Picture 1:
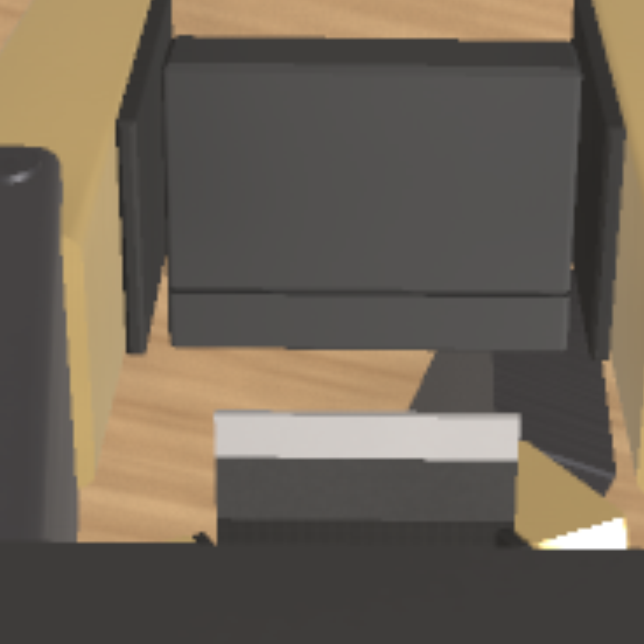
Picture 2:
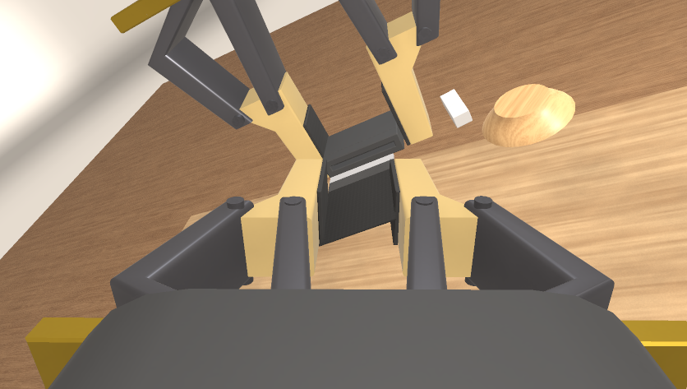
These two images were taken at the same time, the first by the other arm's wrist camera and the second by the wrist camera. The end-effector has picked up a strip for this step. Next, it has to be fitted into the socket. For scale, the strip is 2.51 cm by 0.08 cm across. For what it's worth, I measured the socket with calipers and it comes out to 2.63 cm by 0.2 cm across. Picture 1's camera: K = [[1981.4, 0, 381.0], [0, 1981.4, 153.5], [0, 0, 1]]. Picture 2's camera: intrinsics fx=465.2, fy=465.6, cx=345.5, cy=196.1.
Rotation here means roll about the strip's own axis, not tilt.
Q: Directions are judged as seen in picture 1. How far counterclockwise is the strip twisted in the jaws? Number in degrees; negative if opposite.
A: -25

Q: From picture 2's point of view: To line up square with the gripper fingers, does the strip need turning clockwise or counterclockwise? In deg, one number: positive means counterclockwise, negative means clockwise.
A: -25

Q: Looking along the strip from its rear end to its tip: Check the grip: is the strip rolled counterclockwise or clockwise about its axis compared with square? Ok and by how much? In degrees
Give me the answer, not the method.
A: 25° counterclockwise
